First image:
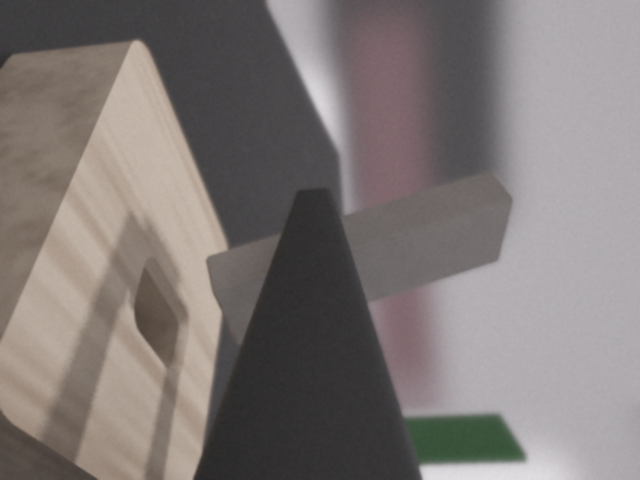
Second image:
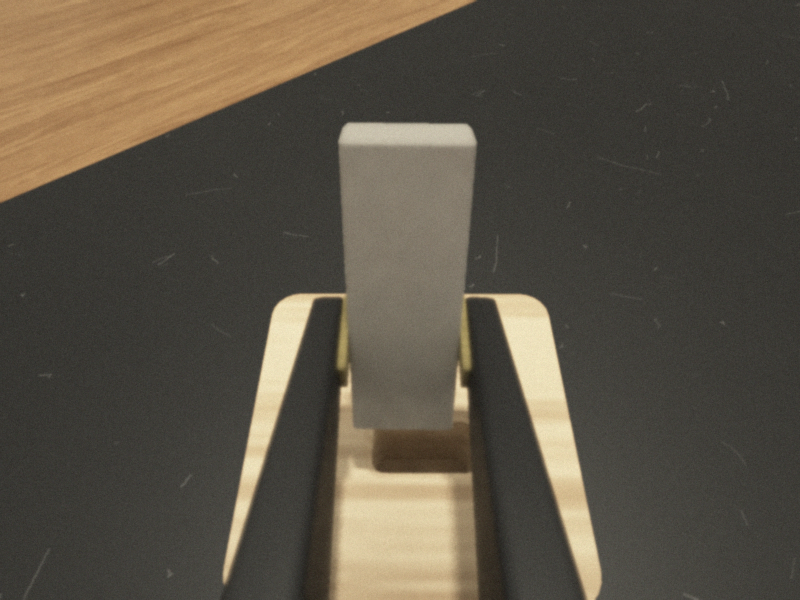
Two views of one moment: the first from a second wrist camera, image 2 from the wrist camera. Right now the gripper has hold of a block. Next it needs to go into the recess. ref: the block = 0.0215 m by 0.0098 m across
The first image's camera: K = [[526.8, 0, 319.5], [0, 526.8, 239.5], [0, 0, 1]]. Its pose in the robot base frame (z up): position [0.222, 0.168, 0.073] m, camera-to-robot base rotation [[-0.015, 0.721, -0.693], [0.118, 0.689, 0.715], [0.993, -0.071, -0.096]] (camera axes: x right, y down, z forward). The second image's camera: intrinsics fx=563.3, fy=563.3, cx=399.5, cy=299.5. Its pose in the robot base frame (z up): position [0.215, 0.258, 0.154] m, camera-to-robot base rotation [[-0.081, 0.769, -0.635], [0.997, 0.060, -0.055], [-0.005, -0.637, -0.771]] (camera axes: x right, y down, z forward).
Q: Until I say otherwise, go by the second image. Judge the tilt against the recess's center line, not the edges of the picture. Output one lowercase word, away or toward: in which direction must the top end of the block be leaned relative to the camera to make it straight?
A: toward
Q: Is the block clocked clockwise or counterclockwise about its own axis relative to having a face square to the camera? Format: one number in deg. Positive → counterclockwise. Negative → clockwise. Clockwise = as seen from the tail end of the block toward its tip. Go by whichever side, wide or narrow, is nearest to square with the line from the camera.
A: 1
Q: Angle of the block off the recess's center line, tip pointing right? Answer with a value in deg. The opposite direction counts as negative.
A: 0
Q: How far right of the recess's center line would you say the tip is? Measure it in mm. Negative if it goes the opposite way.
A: -5.1
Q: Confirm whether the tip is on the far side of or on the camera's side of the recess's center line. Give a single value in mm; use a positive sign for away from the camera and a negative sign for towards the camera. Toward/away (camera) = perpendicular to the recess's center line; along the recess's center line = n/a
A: -0.3
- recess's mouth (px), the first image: [165, 319]
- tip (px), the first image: [221, 303]
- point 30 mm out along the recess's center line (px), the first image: [300, 311]
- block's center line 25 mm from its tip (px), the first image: [334, 267]
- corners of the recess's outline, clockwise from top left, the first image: [150, 260], [187, 322], [178, 373], [135, 315]
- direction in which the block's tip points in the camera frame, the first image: [-0.95, 0.29, -0.11]
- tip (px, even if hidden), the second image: [402, 415]
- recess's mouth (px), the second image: [424, 443]
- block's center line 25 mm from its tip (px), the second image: [404, 323]
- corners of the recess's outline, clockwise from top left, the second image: [373, 417], [474, 417], [478, 470], [370, 469]
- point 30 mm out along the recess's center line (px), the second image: [428, 376]
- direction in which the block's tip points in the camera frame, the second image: [-0.01, 0.84, 0.55]
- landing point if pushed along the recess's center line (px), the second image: [402, 443]
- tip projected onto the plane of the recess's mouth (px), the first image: [156, 307]
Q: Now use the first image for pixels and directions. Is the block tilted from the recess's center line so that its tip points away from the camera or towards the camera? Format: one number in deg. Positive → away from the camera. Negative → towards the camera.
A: -10
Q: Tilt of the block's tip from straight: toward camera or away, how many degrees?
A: Toward, 10°
